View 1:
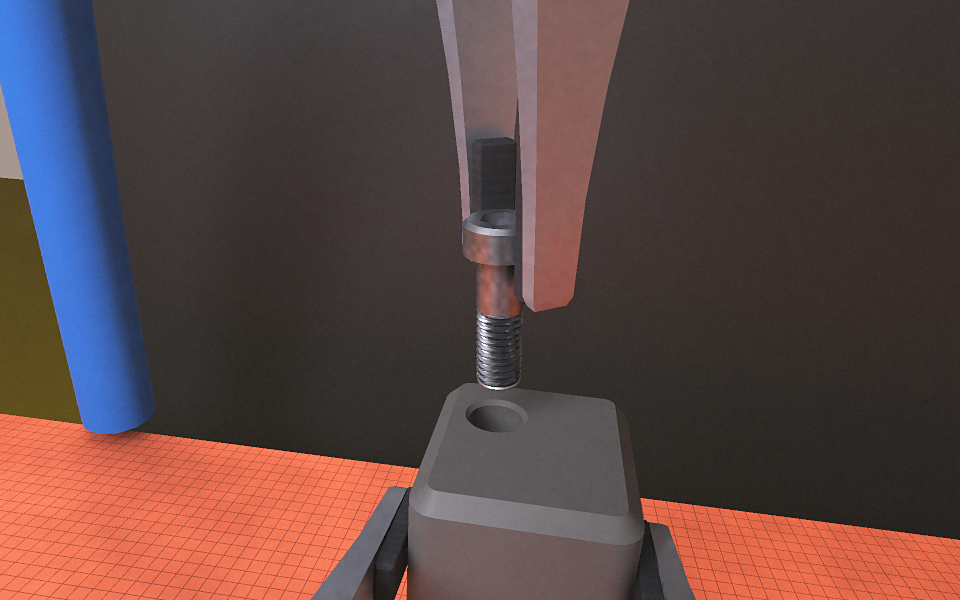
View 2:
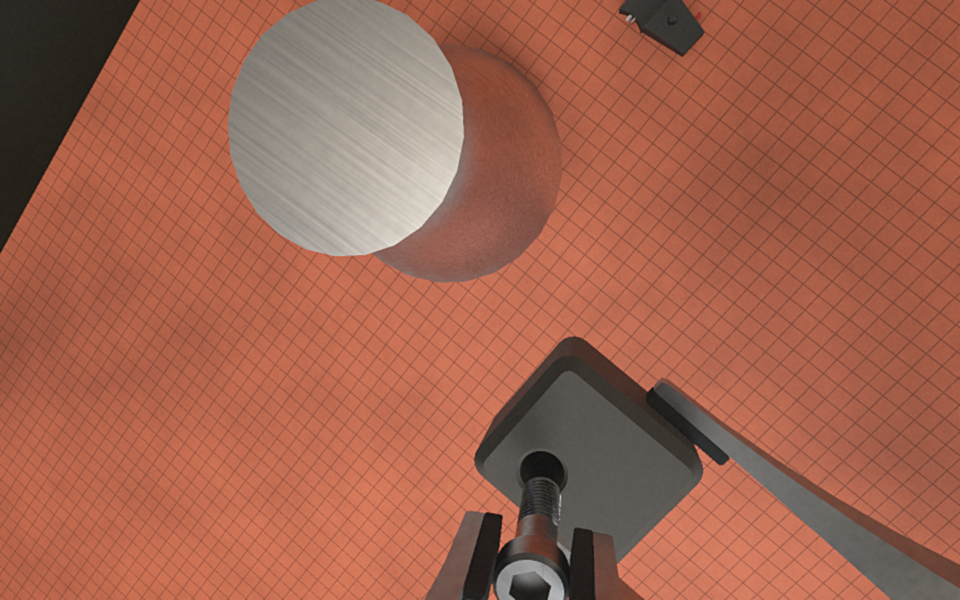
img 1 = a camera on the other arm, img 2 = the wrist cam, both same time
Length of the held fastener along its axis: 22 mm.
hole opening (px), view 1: x=496, y=415
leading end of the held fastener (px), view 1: x=498, y=379
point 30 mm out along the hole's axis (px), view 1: x=514, y=198
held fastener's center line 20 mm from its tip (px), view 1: x=501, y=236
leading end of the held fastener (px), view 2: x=541, y=493
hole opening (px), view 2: x=541, y=473
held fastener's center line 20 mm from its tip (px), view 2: x=531, y=577
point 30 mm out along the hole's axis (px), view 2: x=517, y=579
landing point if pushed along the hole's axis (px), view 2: x=545, y=477
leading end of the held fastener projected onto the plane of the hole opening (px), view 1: x=495, y=418
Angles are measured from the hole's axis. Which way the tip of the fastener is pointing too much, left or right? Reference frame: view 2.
It points too much to the left.
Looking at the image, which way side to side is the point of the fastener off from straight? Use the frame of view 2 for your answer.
Left
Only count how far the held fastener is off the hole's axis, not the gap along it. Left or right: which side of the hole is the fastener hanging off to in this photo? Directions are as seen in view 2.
right
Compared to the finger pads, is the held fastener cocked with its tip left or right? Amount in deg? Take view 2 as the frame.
0°
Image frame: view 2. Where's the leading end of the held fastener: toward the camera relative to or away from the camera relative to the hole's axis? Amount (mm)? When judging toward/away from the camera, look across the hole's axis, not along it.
0 mm
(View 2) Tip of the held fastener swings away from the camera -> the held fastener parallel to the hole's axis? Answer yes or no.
yes
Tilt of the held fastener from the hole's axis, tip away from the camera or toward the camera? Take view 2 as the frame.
toward
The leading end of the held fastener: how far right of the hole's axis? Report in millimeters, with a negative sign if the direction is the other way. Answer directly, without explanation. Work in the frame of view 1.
0
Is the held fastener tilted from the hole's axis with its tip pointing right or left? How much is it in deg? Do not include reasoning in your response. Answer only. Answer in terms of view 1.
right, 3°
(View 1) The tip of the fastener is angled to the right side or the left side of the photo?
It is angled to the right side.
